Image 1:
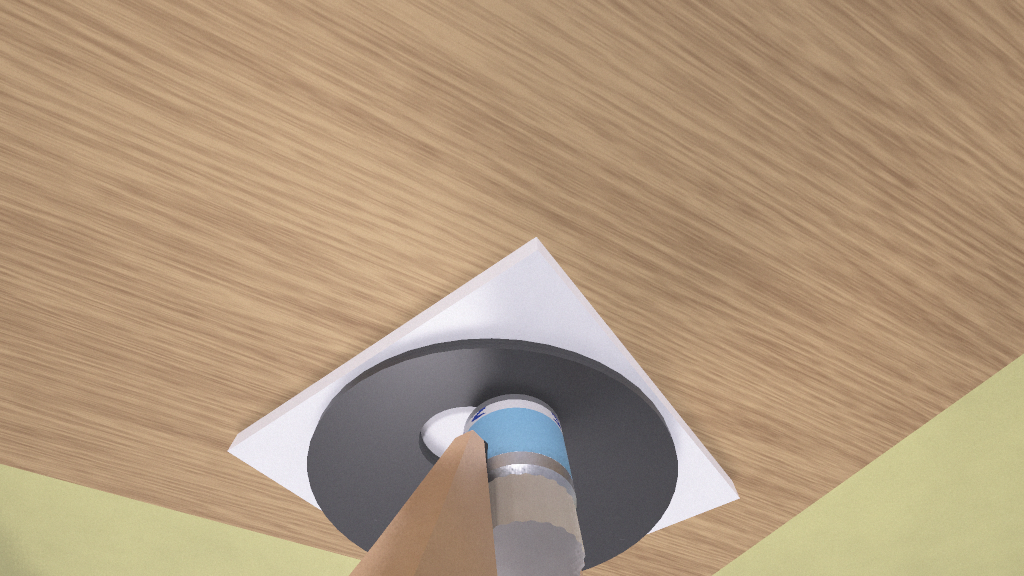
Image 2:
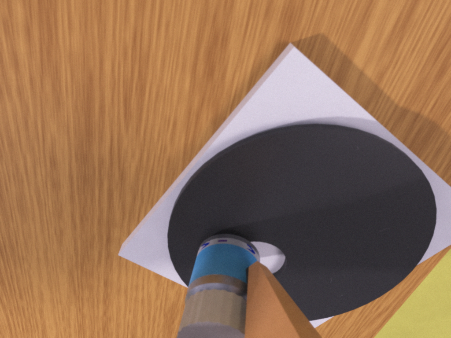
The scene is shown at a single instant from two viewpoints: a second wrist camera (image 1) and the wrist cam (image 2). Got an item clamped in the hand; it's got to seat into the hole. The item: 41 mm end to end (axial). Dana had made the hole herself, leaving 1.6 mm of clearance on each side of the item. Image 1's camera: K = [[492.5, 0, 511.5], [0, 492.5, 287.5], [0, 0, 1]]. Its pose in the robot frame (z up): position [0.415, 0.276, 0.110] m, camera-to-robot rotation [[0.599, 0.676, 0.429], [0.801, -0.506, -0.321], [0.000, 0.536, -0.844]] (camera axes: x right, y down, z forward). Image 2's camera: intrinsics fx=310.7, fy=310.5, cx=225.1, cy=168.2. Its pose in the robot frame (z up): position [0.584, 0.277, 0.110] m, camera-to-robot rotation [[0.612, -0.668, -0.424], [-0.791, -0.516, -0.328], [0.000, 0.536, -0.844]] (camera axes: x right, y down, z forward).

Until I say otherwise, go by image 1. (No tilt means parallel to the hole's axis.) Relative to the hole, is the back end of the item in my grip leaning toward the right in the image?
Yes

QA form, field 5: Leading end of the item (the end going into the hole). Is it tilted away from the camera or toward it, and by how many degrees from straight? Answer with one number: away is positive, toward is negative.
7.1°

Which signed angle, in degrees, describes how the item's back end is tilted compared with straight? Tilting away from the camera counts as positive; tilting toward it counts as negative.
-7.1°

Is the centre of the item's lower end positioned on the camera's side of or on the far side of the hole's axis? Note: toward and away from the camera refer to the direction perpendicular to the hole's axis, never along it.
camera's side

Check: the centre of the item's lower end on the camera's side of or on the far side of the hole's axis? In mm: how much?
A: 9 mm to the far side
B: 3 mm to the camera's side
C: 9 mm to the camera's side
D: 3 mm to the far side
C

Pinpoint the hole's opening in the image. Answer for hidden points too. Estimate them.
[470, 443]

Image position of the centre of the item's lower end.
[511, 428]

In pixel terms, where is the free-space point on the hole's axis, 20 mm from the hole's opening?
[465, 505]

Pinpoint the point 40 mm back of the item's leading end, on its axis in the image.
[523, 560]

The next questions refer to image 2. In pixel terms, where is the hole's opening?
[253, 265]

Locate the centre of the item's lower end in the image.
[229, 253]

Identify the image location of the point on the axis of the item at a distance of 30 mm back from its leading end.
[219, 315]

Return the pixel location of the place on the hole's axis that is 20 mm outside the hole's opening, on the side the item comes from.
[257, 304]

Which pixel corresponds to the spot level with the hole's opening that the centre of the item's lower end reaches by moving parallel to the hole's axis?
[229, 251]

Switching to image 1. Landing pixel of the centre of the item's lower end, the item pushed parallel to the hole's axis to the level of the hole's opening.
[511, 424]

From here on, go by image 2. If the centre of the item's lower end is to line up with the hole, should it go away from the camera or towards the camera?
away

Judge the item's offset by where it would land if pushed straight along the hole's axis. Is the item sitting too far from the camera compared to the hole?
No
